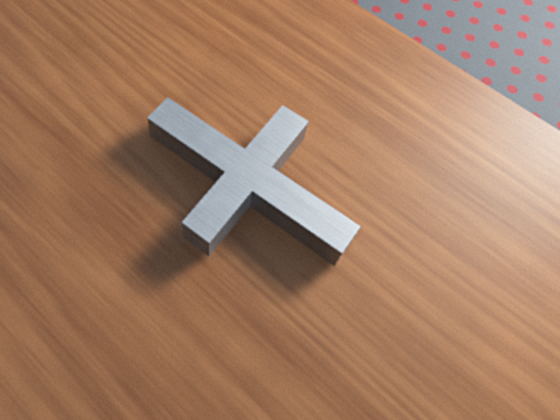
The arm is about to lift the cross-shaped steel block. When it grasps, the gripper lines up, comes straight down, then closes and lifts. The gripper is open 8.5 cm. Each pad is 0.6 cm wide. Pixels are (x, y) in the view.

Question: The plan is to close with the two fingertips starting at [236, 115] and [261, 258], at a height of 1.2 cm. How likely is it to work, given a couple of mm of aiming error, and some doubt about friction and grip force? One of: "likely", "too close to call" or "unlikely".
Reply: too close to call
